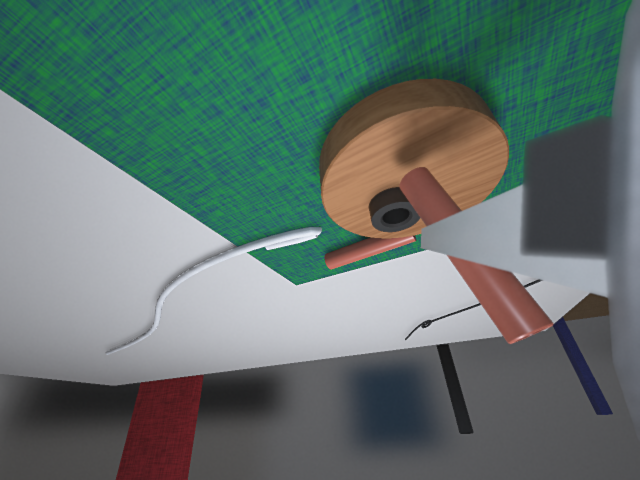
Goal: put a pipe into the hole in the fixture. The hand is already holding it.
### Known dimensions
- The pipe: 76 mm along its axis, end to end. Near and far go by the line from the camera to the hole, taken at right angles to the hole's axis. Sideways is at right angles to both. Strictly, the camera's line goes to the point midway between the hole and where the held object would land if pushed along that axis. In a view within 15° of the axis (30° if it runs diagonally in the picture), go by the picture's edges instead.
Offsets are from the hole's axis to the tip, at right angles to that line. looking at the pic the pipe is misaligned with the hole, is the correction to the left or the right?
to the left
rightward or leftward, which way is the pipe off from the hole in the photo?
rightward
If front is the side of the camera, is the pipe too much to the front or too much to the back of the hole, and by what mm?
Too much to the front, 29.5 mm.
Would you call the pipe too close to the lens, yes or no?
Yes
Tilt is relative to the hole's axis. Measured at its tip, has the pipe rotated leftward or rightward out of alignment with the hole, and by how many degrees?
Leftward, 15.2°
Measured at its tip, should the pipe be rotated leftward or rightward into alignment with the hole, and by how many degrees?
Rightward, 15.2°
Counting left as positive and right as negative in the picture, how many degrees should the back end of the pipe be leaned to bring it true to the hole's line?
15.2°
